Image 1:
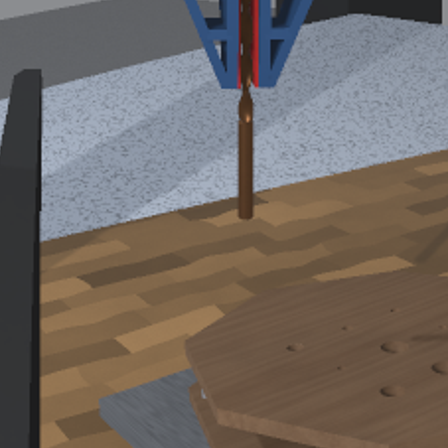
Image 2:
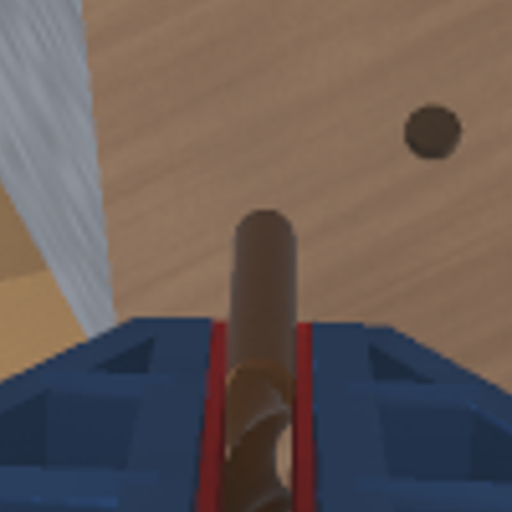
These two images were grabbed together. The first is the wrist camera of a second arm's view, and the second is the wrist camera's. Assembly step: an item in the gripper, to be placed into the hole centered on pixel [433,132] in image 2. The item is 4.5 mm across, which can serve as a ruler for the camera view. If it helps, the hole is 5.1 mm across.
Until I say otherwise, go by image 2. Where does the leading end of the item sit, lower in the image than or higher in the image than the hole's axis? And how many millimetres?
higher, 0.4 mm

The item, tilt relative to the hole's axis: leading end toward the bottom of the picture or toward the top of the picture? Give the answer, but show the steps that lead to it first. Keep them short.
Leading end at (264, 236)
30 mm back along its center line: (259, 403)
If it were straight, that would be at (229, 354)
The difference has a component of 49.2 px toward the bottom of the picture
At about 15.78 px/mm, that's 49.2 / 15.78 = 3.1 mm
Its rear end leans asin(3.1 / 30) = 6° that way, so its leading end points toward the top of the picture
Answer: up

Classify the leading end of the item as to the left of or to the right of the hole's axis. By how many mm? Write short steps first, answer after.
Leading end at (264, 236), hole at (433, 132)
Gap along the axis ≈ 41.3 mm
Pushed straight in, it lands at (297, 126)
Its miss has a component of 136.5 px to the left
Scale that way ≈ 11.14 px/mm
Offset = 136.5 / 11.14 = 12.3 mm
Answer: left, 12.3 mm

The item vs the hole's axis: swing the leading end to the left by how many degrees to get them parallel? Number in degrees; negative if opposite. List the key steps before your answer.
Leading end at (264, 236)
30 mm back along its center line: (259, 403)
If it were straight, that would be at (229, 354)
The difference has a component of 29.8 px to the right
At about 16.41 px/mm, that's 29.8 / 16.41 = 1.8 mm
Its rear end leans asin(1.8 / 30) = 3° that way, so its leading end points to the left
Answer: -3
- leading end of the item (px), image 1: (245, 217)
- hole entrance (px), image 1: (295, 347)
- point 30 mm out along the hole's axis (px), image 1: (290, 251)
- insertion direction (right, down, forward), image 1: [0.09, 0.95, 0.31]
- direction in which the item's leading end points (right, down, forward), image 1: [0.03, 0.91, 0.40]
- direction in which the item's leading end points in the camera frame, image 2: [0.03, -0.31, 0.95]
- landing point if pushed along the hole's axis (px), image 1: (254, 351)
